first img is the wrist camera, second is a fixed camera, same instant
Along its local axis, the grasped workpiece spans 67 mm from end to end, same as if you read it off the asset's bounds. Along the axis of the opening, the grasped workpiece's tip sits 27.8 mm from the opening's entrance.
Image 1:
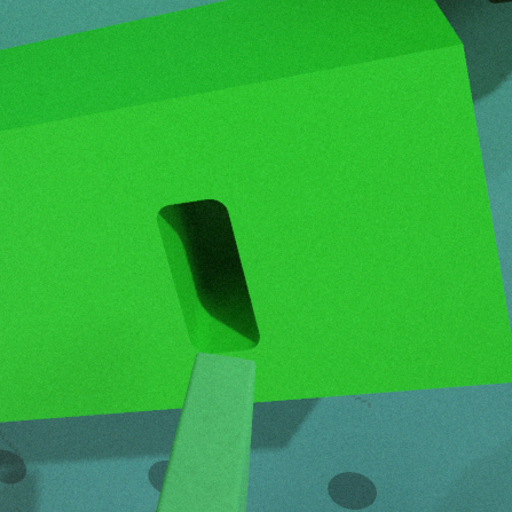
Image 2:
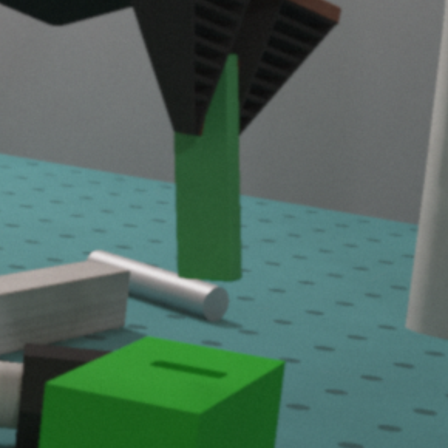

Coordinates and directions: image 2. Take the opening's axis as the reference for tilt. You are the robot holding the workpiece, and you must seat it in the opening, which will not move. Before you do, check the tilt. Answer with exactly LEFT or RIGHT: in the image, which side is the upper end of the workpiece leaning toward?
LEFT
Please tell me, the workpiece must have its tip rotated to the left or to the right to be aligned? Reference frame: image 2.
To the left.
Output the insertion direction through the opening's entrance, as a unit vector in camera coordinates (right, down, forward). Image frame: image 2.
[-0.09, 0.98, 0.19]
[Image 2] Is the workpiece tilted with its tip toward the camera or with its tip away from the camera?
It's tilted 3° with its tip toward the camera.
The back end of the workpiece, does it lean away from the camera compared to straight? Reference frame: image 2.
Yes
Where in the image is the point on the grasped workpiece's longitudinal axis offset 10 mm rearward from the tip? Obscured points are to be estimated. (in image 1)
(210, 501)
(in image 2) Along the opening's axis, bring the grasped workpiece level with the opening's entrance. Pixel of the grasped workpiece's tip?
(199, 368)
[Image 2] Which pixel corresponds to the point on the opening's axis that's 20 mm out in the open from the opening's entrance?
(195, 304)
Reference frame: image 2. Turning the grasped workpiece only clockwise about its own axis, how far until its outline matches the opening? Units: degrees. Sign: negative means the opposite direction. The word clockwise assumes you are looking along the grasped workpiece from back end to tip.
-15
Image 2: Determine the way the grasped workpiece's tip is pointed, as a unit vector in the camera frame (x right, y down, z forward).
[0.04, 0.99, 0.12]
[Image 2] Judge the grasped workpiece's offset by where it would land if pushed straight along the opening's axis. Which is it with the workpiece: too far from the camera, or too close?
Too far from the camera, 2.3 mm.
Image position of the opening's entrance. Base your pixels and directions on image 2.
(188, 369)
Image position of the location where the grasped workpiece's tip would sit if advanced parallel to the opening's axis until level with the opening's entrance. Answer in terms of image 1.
(235, 291)
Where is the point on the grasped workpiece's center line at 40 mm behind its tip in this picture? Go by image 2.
(206, 146)
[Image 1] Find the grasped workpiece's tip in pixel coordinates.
(221, 438)
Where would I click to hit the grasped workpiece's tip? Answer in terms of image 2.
(209, 279)
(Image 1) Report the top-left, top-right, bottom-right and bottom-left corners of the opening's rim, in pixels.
(152, 207), (224, 196), (263, 348), (194, 355)
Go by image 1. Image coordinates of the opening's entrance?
(208, 278)
